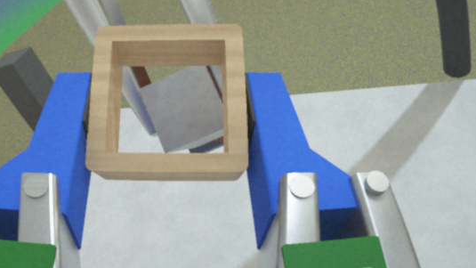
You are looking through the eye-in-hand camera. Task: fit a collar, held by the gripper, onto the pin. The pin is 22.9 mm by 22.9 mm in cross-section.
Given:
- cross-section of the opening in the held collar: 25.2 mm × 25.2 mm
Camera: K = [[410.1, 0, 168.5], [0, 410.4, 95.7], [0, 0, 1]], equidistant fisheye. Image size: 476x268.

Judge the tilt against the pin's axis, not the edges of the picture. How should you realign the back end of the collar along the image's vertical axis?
Tilt it down
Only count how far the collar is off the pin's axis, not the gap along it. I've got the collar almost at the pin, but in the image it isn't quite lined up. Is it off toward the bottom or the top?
bottom
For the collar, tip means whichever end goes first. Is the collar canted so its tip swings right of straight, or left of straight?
Left
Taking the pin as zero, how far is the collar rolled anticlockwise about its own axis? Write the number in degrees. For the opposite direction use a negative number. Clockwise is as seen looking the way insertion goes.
-22
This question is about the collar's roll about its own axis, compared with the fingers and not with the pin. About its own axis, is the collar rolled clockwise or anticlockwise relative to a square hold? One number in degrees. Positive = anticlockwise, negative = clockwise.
-1
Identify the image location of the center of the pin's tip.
(183, 107)
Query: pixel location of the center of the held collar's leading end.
(171, 113)
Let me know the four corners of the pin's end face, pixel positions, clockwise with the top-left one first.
(139, 89), (202, 60), (230, 125), (164, 153)
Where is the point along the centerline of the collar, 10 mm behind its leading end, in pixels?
(168, 100)
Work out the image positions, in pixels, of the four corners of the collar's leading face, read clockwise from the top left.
(109, 52), (236, 51), (240, 181), (101, 179)
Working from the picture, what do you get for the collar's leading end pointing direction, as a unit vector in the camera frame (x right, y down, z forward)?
[0.07, 0.32, 0.94]
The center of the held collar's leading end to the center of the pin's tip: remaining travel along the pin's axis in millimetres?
Can't tell exactly from nearly end-on: roughly 27 to 42 mm. A look from the side would help.
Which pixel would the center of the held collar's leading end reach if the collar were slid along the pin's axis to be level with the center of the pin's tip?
(193, 118)
